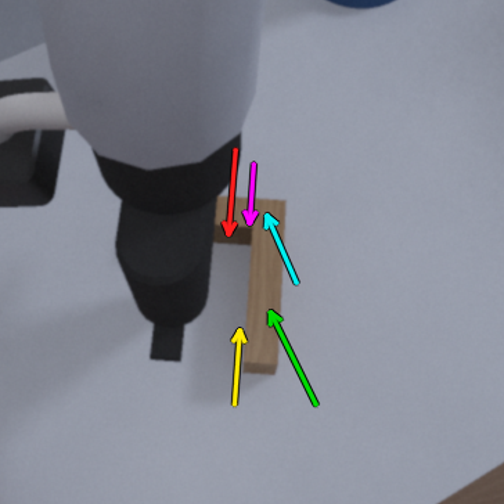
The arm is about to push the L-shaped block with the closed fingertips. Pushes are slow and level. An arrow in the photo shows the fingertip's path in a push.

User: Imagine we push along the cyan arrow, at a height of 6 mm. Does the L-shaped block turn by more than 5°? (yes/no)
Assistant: yes
